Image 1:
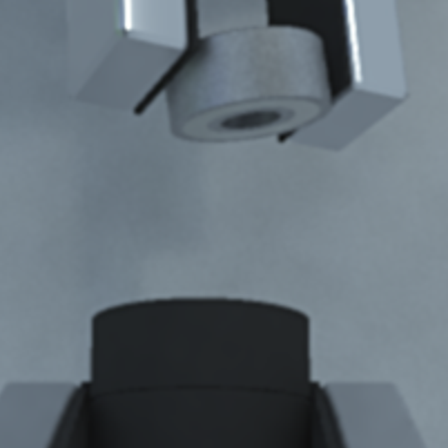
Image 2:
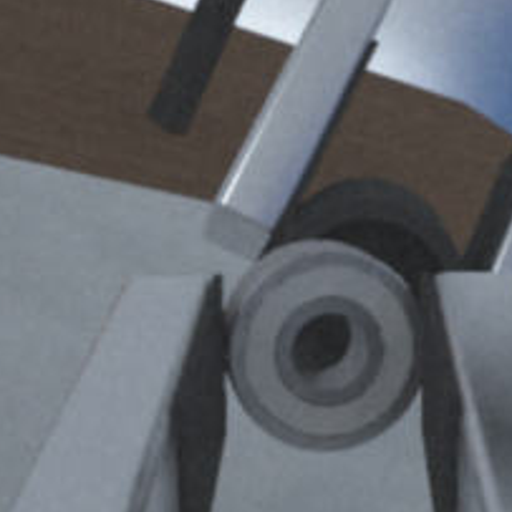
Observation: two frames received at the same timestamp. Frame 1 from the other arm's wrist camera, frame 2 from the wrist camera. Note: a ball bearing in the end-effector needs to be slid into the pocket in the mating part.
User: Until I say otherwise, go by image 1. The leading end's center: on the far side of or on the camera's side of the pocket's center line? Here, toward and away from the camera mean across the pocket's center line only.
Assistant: far side
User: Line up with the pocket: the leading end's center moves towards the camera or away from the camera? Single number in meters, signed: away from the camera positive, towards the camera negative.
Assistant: -0.0014
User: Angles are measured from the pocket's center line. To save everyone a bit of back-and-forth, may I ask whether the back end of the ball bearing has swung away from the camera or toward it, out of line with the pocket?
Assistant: Toward
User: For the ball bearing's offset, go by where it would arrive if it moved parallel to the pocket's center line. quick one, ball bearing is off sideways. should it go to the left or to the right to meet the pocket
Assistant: to the left
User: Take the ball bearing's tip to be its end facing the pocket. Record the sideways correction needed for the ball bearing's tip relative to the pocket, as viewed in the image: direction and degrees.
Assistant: Left, 8°
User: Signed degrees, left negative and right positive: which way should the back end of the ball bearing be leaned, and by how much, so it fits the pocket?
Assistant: +8°
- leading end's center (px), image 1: (251, 120)
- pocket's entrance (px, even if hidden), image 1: (200, 322)
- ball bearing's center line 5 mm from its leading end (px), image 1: (245, 83)
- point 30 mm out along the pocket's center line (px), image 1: (201, 93)
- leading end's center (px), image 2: (315, 335)
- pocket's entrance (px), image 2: (368, 299)
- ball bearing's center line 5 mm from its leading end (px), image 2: (323, 344)
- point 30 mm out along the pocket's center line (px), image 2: (374, 358)
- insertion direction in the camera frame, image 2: [0.00, -0.08, 1.00]
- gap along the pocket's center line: 0.0268 m
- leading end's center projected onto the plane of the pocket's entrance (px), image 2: (319, 287)
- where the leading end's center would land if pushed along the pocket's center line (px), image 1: (252, 324)
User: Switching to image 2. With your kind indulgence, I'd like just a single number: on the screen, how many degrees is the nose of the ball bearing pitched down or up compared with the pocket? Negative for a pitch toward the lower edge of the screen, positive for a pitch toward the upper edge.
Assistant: -3°
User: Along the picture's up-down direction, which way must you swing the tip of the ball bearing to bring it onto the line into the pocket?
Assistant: Upward
